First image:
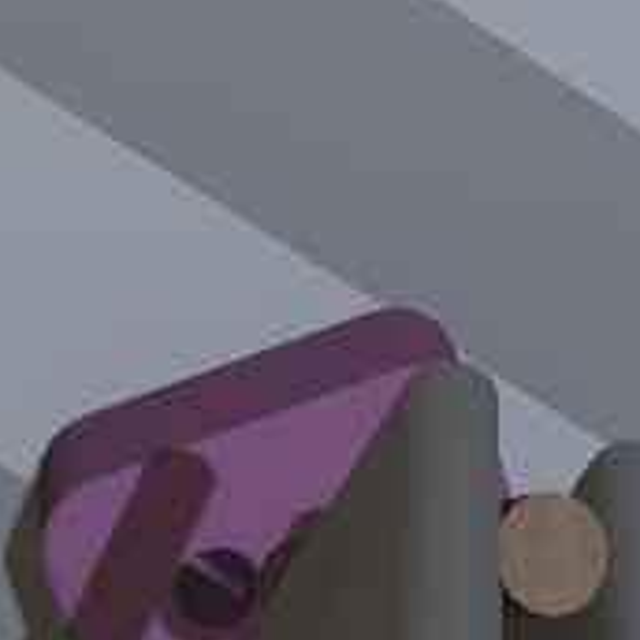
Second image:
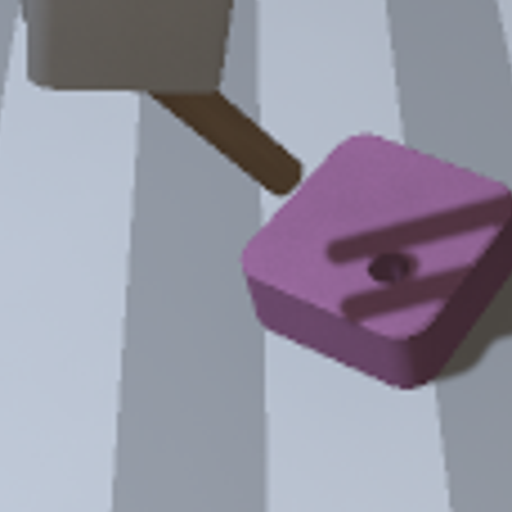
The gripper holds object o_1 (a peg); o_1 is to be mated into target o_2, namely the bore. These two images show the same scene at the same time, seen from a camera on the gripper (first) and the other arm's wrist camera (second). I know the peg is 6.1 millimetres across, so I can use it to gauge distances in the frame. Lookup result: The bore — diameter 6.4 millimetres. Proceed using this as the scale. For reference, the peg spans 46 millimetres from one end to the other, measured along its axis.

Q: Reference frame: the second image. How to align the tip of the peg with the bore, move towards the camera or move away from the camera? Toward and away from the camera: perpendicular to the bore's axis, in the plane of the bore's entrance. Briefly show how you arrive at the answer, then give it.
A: The second image: tip at (286, 178), bore at (388, 266)
The first image: tip at (301, 585), bore at (218, 591)
Let g be the gap along the axis, d the offset away from the second image's camera, and s the offset to the right in the second image
s ≈ -12.5 mm
In the second image it looks 14.9 mm out along the axis: 0.67 g + 0.75 d + 0.03 s = 14.9
In the first image it looks 5.5 mm across the axis (right is positive): 0.78 d - 0.63 s = 5.5
Solving: g = 26.2 mm, d = -3.0 mm
Final answer: away

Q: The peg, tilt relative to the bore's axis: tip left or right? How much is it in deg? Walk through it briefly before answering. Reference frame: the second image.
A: Tip at (286, 178)
20 mm back along its center line: (194, 101)
If it were straight, that would be at (260, 70)
The difference has a component of 71.5 px left
At about 7.72 px/mm, that's 71.5 / 7.72 = 9.3 mm
Its rear end leans asin(9.3 / 20) = 28° that way, so its tip points right
Final answer: right, 28°

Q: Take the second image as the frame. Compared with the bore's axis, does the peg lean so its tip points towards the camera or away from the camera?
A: away
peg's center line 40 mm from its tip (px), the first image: (508, 558)
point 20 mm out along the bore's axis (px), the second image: (373, 178)
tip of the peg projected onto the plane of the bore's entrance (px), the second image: (314, 295)
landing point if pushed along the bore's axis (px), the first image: (263, 436)

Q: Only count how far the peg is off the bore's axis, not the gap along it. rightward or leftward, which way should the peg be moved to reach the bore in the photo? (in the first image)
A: leftward

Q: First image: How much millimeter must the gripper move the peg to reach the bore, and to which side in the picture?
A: 5.9 mm to the left
